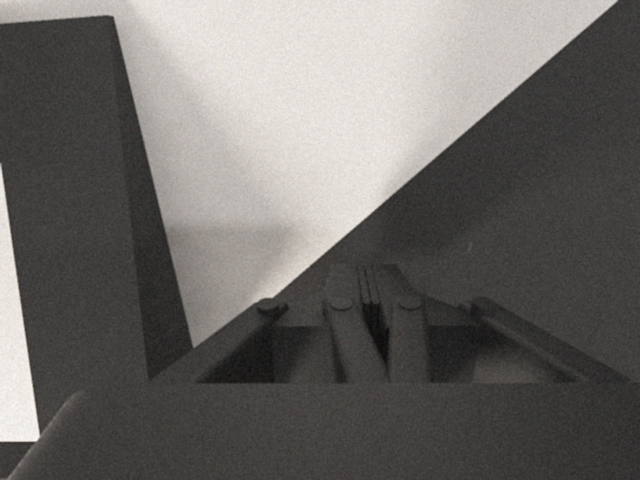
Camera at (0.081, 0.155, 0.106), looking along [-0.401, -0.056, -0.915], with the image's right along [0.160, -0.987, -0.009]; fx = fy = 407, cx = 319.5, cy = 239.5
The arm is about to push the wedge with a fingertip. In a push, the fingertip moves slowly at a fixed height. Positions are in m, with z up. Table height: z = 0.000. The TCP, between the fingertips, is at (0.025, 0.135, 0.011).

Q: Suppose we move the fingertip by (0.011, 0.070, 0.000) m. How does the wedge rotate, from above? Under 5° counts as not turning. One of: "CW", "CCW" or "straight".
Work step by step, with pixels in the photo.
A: The push goes from (362, 298) to (98, 220).
In the photo, it goes mostly left.
The center of mass is at (107, 298).
The push's line passes above the center of mass.
Pushing left, above the center of mass, turns it counterclockwise.
Answer: CCW
